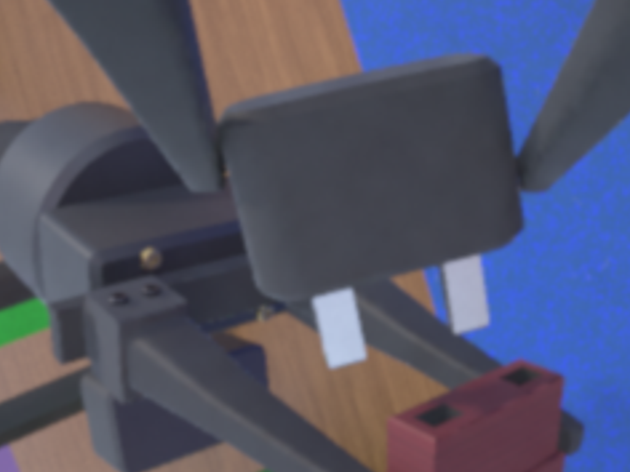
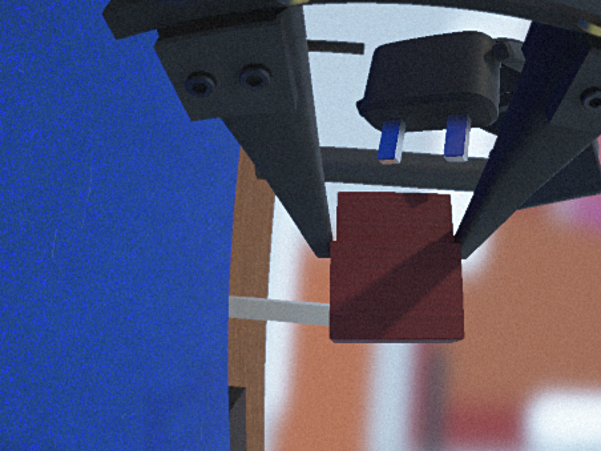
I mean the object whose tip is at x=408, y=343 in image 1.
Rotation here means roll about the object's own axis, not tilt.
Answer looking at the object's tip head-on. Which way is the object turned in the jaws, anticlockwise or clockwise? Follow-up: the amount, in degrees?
clockwise, 9°
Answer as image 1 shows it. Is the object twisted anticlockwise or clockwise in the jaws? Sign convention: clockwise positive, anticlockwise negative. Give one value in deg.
-9
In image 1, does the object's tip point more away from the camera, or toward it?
away
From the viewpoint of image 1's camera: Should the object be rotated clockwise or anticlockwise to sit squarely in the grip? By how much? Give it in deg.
clockwise, 9°
